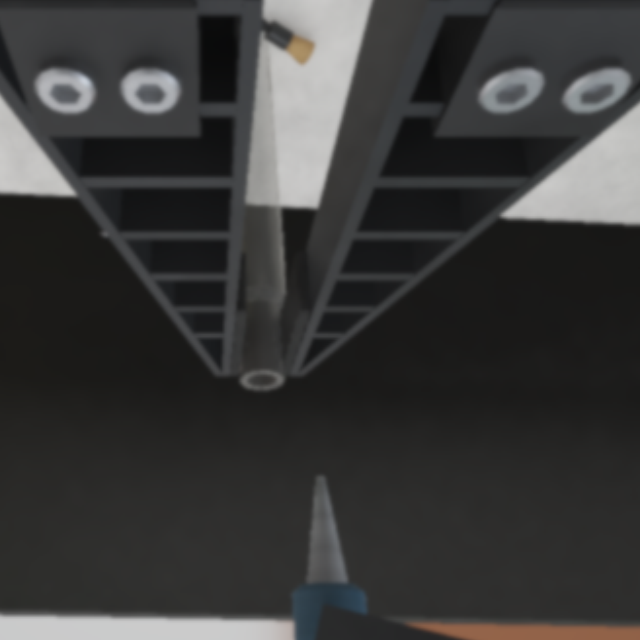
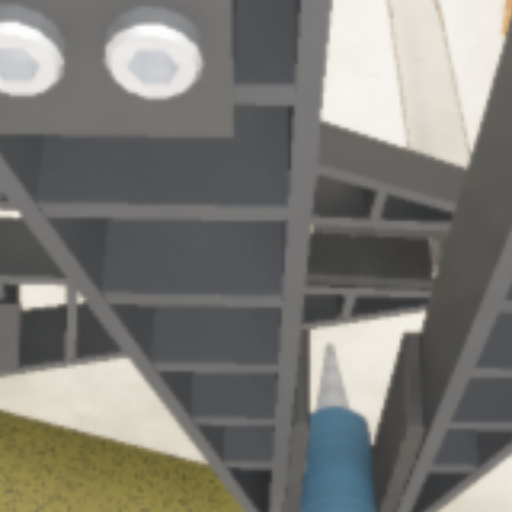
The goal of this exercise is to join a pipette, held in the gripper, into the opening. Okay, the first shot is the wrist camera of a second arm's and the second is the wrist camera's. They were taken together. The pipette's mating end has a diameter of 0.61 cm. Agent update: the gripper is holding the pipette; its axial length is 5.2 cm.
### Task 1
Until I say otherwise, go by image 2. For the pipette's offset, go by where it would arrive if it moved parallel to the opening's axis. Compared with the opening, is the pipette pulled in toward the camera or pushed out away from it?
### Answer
Pulled in
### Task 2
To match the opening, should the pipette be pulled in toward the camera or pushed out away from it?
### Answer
Pushed out
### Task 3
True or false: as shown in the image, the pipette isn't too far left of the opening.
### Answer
False
